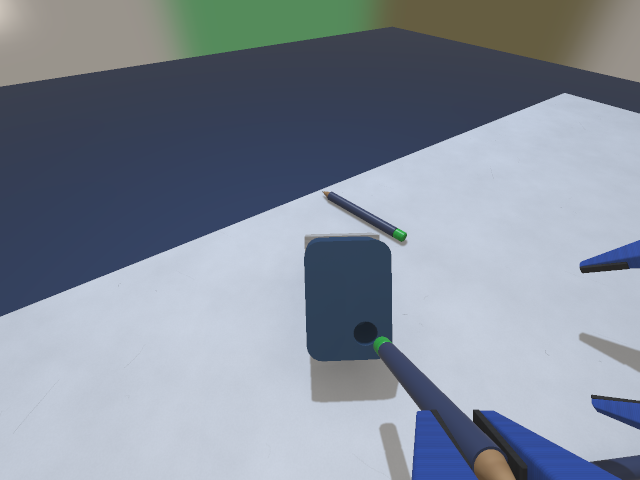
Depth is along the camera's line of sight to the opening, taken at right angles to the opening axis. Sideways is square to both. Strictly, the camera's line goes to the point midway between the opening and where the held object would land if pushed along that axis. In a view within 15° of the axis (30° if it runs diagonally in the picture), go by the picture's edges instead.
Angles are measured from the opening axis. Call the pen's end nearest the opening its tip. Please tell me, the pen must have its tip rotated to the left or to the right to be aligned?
To the right.

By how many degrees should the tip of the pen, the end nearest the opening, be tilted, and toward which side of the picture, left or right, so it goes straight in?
6° to the right

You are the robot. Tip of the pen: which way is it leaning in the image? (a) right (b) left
b

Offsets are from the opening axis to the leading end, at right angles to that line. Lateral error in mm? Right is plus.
5.0 mm

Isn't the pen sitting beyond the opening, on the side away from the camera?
Yes

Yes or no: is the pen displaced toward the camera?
No

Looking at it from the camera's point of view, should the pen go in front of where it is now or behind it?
front

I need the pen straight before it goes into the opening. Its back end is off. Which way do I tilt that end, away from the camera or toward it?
Away from the camera.
